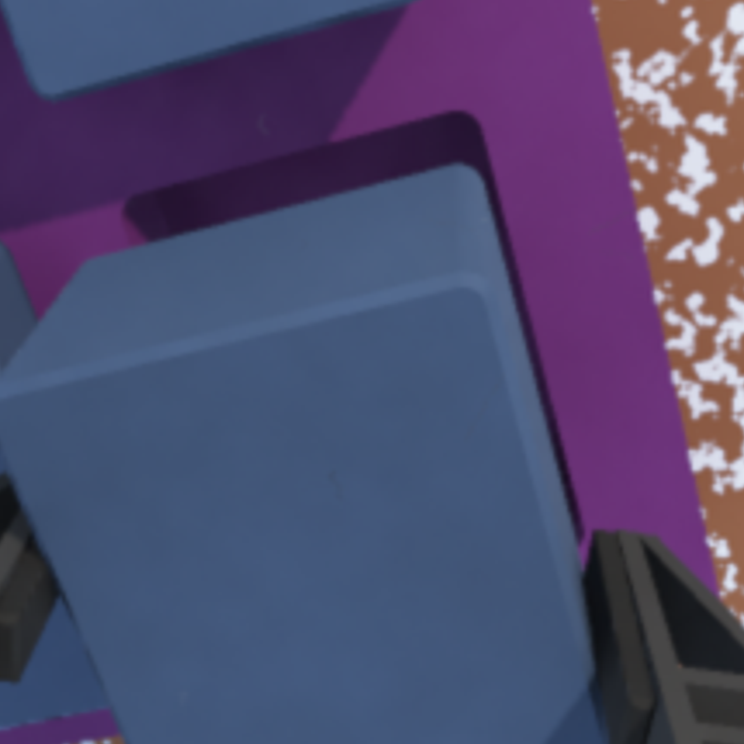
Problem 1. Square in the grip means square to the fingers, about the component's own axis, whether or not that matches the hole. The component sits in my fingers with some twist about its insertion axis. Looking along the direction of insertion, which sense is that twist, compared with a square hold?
Counterclockwise
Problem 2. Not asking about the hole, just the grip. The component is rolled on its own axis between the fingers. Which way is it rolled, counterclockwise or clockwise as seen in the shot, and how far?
Counterclockwise, 23°
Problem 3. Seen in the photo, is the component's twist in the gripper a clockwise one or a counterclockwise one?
It's a counterclockwise twist.
